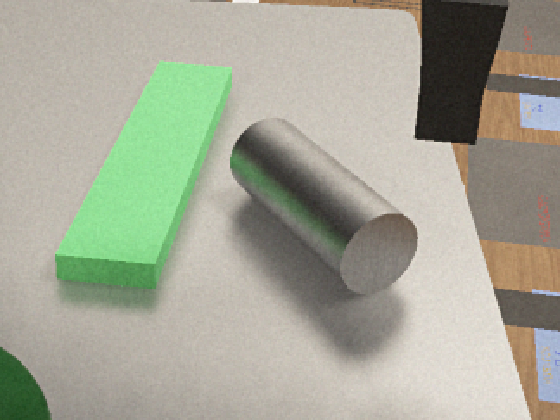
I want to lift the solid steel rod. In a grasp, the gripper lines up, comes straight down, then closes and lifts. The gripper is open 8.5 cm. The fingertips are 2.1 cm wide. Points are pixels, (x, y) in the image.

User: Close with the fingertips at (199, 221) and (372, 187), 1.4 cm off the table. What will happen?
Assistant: It's held firmly, and lifts cleanly.
